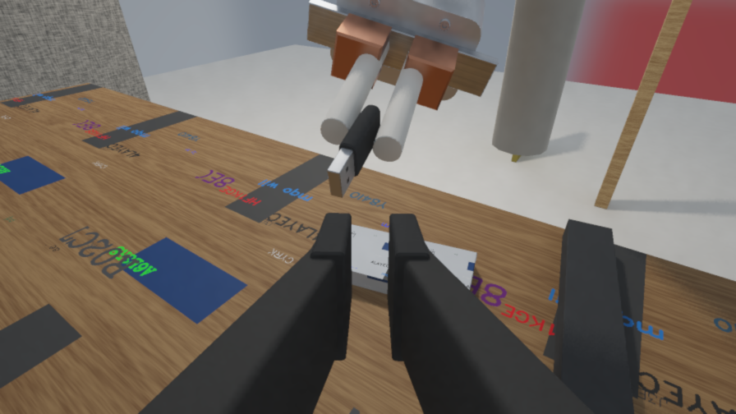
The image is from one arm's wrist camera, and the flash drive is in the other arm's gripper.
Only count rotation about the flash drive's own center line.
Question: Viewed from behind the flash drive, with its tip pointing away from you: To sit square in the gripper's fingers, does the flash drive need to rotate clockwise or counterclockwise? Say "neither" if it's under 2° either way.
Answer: counterclockwise
